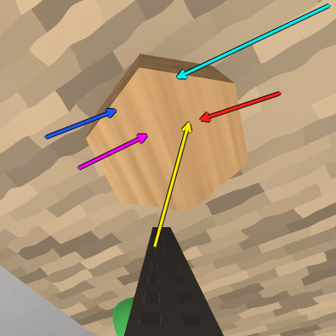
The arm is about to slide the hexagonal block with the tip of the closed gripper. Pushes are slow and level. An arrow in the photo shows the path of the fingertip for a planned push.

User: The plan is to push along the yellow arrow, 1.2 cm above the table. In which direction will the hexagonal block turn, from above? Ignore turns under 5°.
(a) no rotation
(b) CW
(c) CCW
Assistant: c

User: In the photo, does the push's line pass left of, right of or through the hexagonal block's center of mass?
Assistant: Right of it

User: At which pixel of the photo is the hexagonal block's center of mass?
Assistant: (165, 134)

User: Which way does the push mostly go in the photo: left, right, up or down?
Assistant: up

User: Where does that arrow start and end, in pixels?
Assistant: From (154, 245) to (188, 123)
